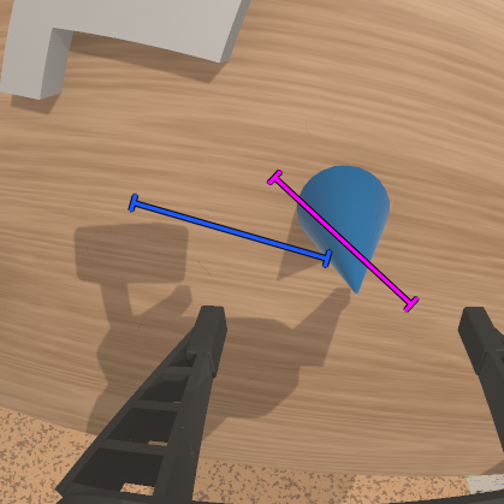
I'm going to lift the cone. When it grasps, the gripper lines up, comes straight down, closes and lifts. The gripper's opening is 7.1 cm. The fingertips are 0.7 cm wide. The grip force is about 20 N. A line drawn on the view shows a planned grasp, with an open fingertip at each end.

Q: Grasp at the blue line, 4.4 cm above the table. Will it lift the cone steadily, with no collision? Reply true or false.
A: false
